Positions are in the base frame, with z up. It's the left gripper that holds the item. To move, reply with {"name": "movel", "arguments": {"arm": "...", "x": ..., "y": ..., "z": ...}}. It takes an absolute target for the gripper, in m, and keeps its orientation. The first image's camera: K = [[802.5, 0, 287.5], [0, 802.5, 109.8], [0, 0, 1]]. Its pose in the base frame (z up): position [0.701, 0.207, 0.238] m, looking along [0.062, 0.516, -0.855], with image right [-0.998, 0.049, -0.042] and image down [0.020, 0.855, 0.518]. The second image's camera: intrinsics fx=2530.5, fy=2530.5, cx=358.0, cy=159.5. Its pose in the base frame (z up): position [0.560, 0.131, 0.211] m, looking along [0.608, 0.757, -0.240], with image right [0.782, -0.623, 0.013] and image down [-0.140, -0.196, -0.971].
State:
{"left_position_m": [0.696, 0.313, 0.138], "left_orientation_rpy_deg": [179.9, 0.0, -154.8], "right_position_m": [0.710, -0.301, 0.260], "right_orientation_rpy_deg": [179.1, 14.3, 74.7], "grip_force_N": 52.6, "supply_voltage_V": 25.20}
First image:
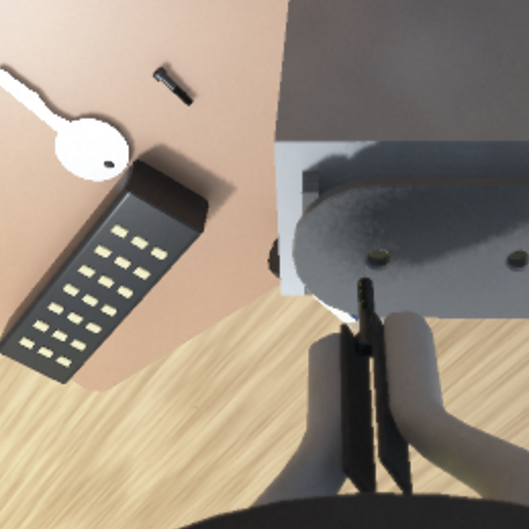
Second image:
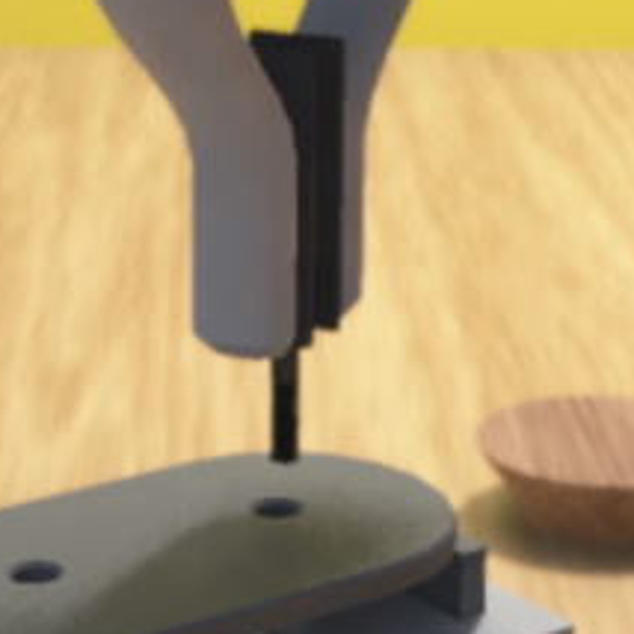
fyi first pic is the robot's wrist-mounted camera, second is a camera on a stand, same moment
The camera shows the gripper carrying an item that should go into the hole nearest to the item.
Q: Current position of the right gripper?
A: [0.710, -0.301, 0.260]

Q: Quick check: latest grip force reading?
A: 52.6 N

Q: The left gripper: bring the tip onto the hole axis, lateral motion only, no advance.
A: {"name": "movel", "arguments": {"arm": "left", "x": 0.693, "y": 0.311, "z": 0.138}}
